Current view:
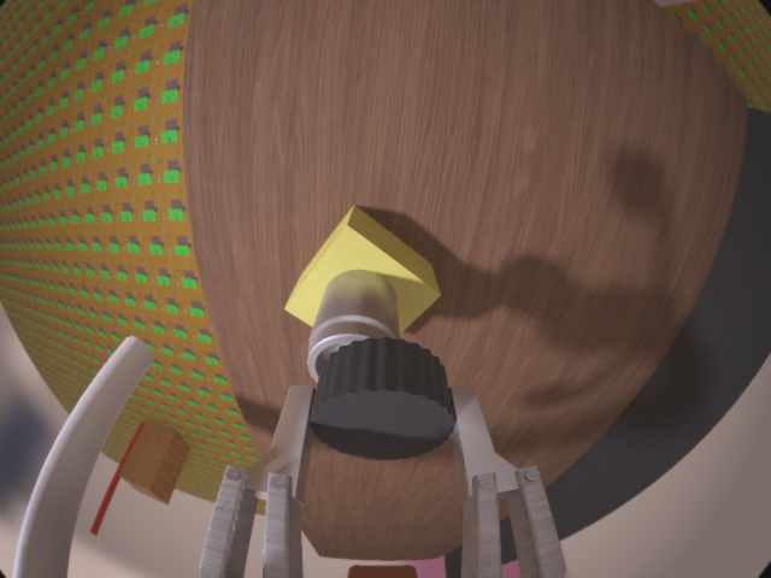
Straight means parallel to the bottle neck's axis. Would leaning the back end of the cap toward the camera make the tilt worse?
No

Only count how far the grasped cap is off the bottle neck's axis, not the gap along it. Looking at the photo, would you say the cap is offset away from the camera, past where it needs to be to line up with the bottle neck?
No

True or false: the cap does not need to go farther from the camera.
False

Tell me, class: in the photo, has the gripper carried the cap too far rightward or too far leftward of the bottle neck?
It has carried it too far rightward.
